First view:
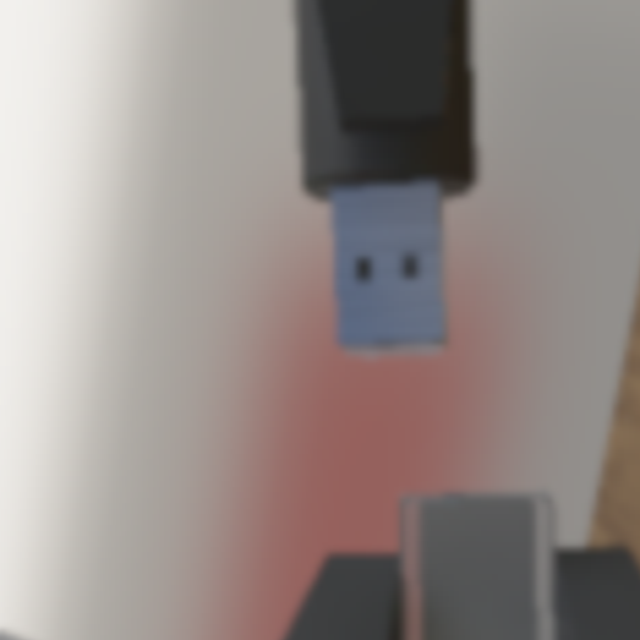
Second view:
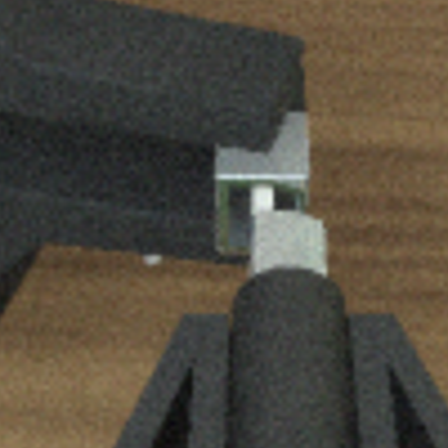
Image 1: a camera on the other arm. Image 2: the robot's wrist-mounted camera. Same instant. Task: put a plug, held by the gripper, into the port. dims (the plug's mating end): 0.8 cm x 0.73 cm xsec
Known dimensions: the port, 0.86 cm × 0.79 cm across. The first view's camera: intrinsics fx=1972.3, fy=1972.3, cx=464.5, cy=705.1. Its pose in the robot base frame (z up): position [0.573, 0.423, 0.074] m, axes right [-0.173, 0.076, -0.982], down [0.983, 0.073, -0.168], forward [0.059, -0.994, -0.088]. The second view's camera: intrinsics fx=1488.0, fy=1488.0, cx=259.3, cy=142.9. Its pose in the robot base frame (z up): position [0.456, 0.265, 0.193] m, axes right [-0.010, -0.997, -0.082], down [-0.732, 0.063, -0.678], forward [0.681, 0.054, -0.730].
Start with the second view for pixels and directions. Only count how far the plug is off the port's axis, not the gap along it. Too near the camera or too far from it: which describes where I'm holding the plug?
Too near the camera.
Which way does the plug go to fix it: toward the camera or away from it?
Away from the camera, 5.8 mm.
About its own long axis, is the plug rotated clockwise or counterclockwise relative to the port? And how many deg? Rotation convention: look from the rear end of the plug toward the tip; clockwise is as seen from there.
clockwise, 5 degrees
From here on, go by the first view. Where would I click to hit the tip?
(396, 351)
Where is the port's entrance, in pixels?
(475, 496)
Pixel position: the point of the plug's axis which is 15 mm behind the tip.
(388, 151)
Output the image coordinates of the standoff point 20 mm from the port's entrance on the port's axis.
(468, 228)
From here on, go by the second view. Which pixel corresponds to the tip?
(286, 239)
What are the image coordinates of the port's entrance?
(262, 216)
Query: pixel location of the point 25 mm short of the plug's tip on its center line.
(290, 409)
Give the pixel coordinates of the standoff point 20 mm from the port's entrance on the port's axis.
(264, 336)
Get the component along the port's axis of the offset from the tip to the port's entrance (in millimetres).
11.3 mm
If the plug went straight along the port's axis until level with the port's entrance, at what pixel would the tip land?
(284, 175)
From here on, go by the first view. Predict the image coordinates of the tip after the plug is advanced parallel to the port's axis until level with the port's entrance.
(400, 499)
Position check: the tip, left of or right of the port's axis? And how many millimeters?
left, 5.8 mm
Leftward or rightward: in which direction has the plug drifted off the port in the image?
Leftward
